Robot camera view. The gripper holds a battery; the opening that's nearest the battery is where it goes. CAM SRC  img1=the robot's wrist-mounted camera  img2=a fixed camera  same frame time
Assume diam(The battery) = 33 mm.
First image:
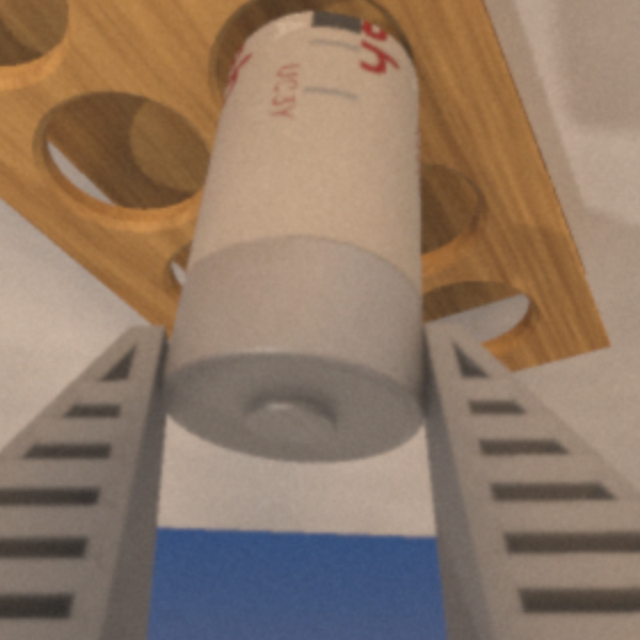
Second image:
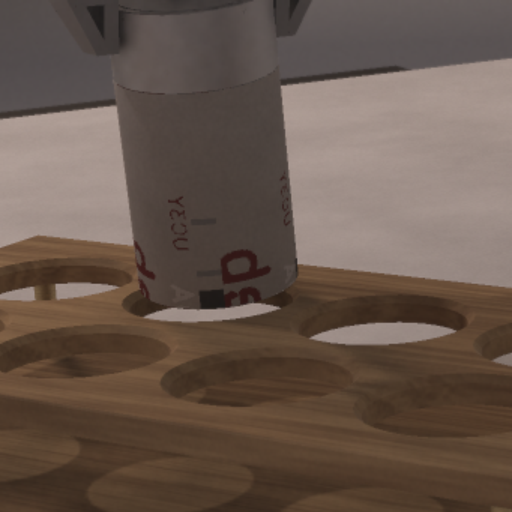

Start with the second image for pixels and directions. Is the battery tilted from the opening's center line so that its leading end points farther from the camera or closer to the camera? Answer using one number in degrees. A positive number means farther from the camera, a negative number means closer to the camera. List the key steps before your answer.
If it were straight, the battery would be seen about 76° from end-on
It's seen about 69° from end-on
Its back end leans 76 - 69 = 7° closer to the camera, so its leading end points farther from the camera
Final answer: 7
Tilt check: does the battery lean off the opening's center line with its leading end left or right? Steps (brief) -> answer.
Leading end at (219, 280)
50 mm back along its center line: (193, 45)
If it were straight, that would be at (202, 38)
The difference has a component of 9.1 px left
At about 5.04 px/mm, that's 9.1 / 5.04 = 1.8 mm
Its back end leans asin(1.8 / 50) = 2° that way, so its leading end points right
Final answer: Right
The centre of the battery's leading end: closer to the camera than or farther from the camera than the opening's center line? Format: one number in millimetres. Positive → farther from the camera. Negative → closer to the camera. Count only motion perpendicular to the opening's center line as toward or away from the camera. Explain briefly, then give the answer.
The second image: leading end at (219, 280), opening at (210, 297)
The first image: leading end at (322, 93), opening at (310, 81)
Let g be the gap along the axis, d the offset away from the second image's camera, and s the offset to the right in the second image
s ≈ 1.9 mm
In the second image it looks 3.4 mm out along the axis: 0.97 g + 0.25 d = 3.4
In the first image it looks 2.0 mm out along the axis: 0.56 g - 0.75 d + 0.35 s = 2.0
Solving: g = 3.3 mm, d = 0.7 mm
Final answer: 0.7
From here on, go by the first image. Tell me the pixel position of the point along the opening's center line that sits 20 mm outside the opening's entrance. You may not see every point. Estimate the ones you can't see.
(311, 154)
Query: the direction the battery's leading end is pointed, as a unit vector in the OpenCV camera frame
[0.09, -0.81, 0.58]
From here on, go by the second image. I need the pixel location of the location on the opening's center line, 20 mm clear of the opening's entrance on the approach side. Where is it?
(204, 203)
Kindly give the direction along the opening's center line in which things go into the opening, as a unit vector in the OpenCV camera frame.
[0.04, 0.95, 0.30]
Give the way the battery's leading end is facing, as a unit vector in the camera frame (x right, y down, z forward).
[0.07, 0.91, 0.41]
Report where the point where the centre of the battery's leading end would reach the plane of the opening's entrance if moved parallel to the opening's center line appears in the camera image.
(220, 296)
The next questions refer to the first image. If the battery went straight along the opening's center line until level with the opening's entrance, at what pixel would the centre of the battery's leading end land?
(322, 82)
